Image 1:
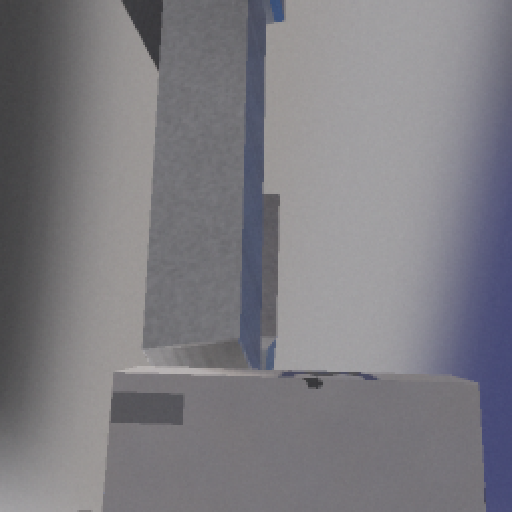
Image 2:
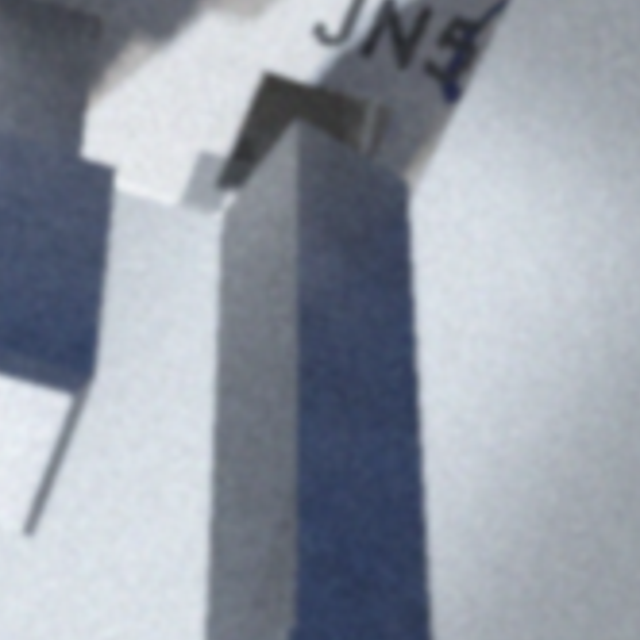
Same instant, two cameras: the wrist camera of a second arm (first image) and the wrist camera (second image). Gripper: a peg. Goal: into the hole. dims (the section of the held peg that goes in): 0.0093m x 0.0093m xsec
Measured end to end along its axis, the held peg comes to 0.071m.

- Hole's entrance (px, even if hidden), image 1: [213, 410]
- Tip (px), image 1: [202, 372]
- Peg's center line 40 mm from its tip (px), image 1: [214, 54]
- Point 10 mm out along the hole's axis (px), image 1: [217, 321]
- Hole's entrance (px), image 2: [306, 149]
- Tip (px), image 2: [314, 196]
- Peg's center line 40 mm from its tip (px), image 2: [316, 608]
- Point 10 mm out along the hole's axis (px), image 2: [305, 235]
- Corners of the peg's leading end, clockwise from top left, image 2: [297, 115], [409, 179], [330, 272], [221, 212]
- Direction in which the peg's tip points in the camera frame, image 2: [0.06, -0.77, 0.64]
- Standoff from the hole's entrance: 3.5 mm
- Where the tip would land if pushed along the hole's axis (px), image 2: [314, 167]
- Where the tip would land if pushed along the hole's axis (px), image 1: [201, 403]

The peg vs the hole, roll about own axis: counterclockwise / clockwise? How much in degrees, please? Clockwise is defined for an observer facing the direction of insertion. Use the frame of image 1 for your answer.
Clockwise, 14°

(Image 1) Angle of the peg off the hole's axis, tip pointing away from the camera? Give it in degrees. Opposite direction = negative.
0

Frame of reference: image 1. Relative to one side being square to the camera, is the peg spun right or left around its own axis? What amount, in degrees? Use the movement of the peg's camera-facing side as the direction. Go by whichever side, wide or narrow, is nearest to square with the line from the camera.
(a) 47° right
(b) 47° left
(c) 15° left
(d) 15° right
c

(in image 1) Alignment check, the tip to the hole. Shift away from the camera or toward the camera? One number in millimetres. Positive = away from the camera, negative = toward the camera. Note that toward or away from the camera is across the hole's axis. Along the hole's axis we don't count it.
+1.0

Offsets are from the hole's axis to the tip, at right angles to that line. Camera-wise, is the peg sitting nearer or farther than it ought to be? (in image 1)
nearer

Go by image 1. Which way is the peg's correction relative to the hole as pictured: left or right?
Right

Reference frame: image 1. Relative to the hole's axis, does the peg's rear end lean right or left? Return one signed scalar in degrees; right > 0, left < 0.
-1
